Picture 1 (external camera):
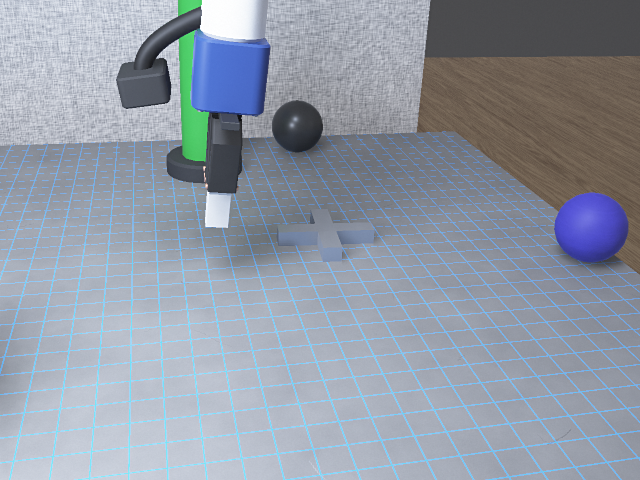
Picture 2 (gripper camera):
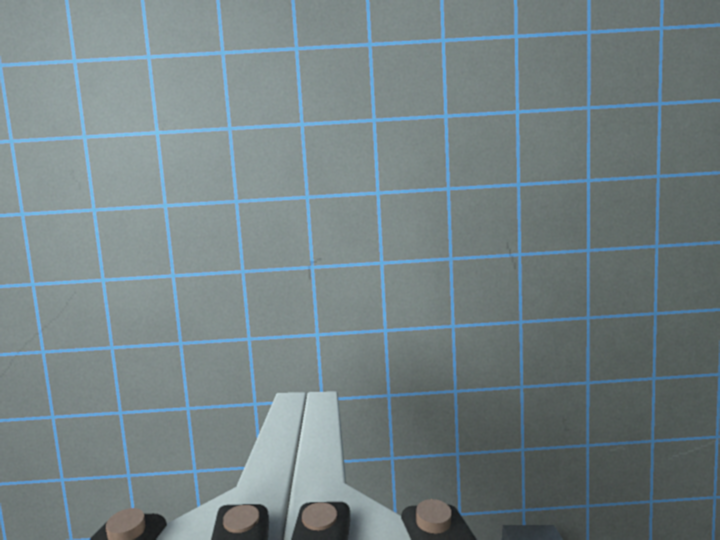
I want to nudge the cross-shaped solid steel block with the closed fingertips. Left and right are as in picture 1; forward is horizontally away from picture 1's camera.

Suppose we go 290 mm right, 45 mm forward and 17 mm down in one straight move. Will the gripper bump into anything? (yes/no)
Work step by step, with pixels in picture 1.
Path of the gripper's tip: (216, 224) to (541, 231)
Height above the table: 54 mm to 37 mm
Nothing is in the way.
Answer: no
